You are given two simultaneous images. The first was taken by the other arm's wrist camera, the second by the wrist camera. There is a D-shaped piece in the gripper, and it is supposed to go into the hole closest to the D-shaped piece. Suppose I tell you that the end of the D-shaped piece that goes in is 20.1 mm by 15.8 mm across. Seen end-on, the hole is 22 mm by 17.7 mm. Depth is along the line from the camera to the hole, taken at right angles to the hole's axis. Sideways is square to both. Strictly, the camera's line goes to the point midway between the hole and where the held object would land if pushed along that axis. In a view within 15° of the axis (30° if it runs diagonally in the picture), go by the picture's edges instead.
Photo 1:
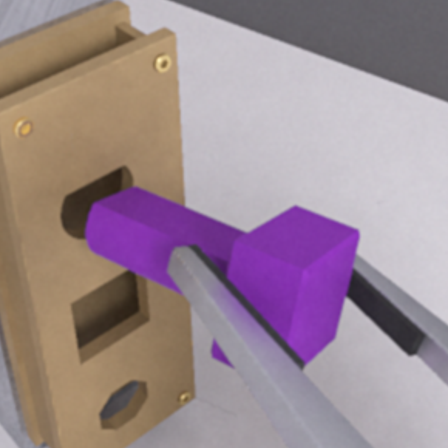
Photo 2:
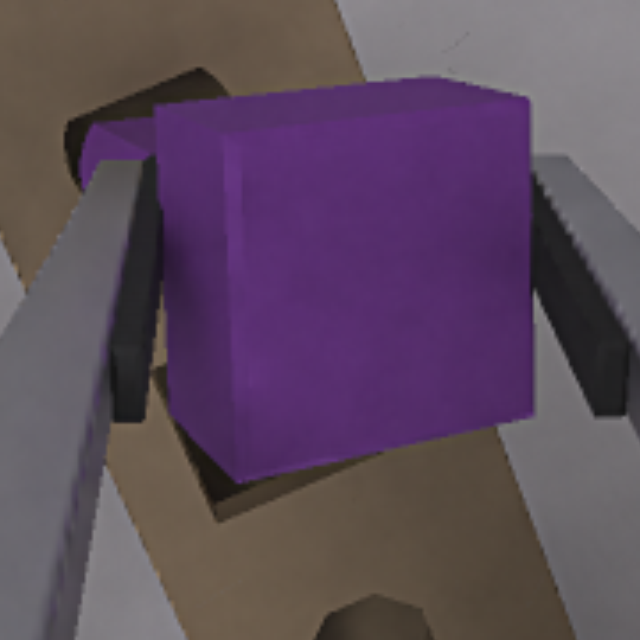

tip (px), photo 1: (111, 215)
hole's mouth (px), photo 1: (98, 200)
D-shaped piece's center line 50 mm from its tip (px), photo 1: (292, 295)
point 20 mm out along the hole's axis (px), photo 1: (147, 242)
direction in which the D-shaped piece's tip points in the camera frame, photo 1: [-0.83, -0.30, 0.47]
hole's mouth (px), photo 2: (154, 142)
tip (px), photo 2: (160, 162)
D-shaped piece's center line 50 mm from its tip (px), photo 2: (352, 264)
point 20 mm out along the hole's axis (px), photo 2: (167, 193)
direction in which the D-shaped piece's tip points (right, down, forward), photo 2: [-0.39, -0.09, 0.92]
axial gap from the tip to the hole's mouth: 5.4 mm
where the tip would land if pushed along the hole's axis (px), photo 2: (157, 149)
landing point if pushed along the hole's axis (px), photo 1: (98, 204)

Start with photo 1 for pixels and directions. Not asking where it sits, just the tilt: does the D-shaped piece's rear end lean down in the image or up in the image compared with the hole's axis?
up

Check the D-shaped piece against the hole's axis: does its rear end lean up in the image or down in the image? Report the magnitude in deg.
up, 14°

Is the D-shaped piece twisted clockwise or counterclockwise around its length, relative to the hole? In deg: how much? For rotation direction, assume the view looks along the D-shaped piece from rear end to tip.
clockwise, 20°

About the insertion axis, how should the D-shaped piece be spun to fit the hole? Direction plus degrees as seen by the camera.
CCW 20°

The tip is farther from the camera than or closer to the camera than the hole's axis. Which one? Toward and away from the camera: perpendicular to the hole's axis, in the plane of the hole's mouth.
farther

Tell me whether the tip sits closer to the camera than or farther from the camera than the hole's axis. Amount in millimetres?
farther, 0.9 mm

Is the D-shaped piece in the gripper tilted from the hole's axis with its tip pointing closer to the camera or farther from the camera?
closer

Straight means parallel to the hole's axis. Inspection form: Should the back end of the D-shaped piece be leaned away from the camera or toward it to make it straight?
The back end should be leaned 8° toward the camera.
